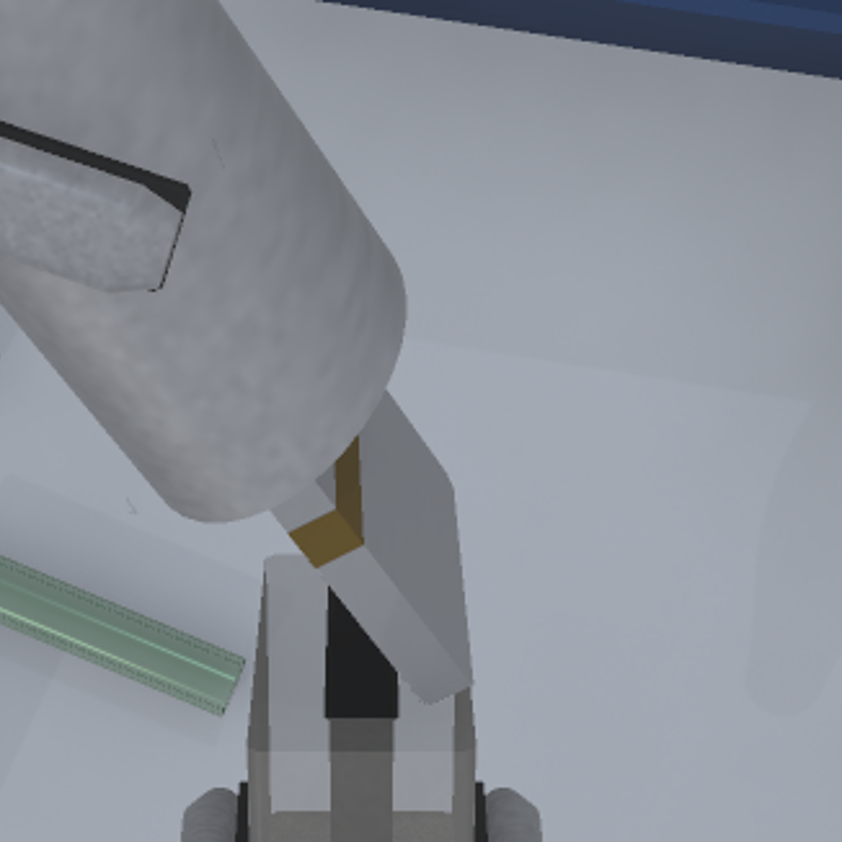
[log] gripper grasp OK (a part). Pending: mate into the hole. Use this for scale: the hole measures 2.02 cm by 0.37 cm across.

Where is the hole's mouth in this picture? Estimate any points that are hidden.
(361, 643)
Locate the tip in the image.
(442, 591)
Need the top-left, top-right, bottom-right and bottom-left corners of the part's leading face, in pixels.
(414, 508), (453, 488), (473, 684), (429, 705)
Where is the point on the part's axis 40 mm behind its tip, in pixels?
(43, 61)
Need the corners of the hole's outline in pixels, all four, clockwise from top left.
(333, 580), (389, 580), (393, 715), (329, 715)
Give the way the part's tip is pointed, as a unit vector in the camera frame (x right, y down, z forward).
[0.51, 0.64, 0.57]
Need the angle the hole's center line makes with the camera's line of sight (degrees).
66°
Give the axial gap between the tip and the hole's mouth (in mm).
5 mm
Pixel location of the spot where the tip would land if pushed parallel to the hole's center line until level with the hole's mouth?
(441, 664)
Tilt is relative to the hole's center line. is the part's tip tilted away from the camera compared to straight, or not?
yes
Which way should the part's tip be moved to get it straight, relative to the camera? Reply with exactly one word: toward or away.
toward
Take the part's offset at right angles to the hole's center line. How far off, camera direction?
3 mm too close to the camera.
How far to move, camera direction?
3 mm away from the camera.
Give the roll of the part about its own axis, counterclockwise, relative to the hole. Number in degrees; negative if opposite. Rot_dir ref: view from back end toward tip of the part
-3
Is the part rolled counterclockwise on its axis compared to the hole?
No
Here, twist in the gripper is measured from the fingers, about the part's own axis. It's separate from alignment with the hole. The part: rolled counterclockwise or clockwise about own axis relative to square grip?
Clockwise
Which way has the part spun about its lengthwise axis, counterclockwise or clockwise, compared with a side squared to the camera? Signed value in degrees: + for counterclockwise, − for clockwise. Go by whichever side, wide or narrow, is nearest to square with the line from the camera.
-19
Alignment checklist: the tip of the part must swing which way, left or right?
left
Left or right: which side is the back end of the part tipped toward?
Left
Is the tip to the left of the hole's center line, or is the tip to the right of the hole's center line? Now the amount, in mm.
Right, 5 mm
